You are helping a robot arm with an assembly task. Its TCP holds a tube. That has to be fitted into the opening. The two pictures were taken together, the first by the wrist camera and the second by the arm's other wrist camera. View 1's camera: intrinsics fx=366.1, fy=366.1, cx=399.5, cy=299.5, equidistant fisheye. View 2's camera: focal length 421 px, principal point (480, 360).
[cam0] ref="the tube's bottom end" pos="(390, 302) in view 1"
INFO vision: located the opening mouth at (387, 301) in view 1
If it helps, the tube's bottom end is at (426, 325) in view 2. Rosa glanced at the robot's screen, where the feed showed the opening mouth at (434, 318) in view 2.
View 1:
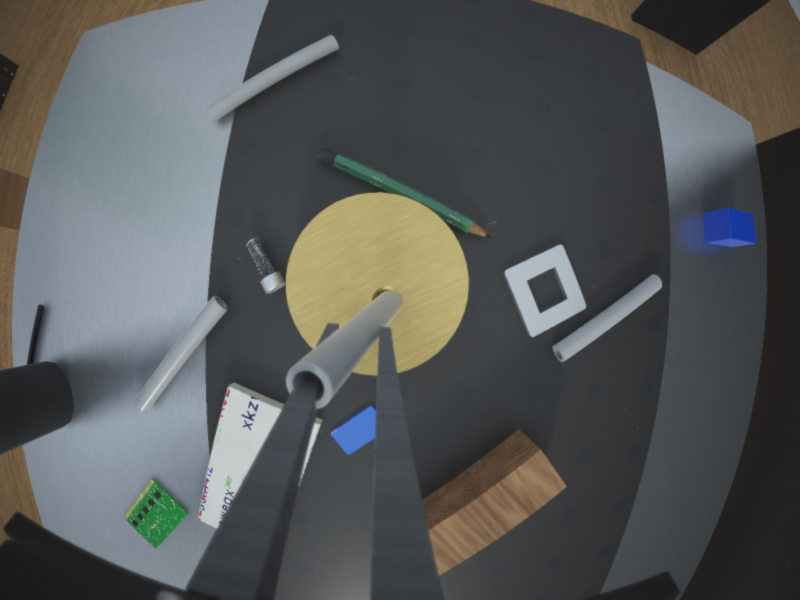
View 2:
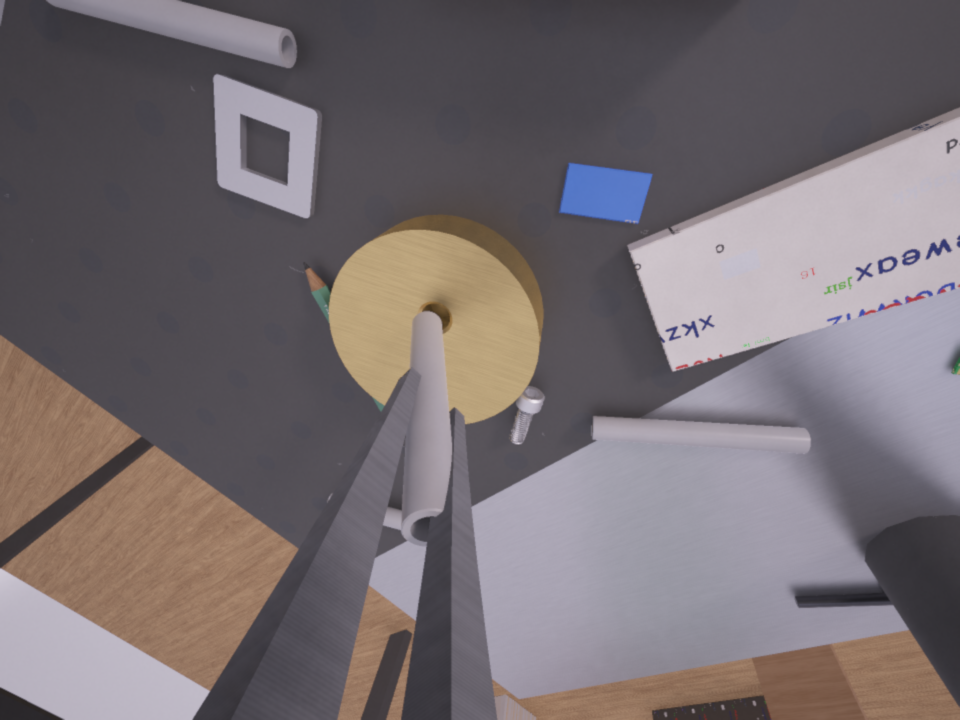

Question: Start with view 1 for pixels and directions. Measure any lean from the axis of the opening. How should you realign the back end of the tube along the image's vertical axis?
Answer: Tilt it up

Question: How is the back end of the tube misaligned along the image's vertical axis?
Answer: Tilted down

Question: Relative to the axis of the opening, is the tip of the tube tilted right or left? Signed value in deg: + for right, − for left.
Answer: 13
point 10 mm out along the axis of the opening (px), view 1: (387, 301)
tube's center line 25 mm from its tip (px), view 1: (379, 313)
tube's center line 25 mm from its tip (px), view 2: (427, 351)
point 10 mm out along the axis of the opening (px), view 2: (428, 327)
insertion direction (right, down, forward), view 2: [0.19, -0.50, 0.85]
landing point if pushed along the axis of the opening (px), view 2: (433, 315)
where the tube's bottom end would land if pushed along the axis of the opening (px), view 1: (389, 302)

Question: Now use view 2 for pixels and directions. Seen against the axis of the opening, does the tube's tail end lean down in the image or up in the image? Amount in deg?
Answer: 0°
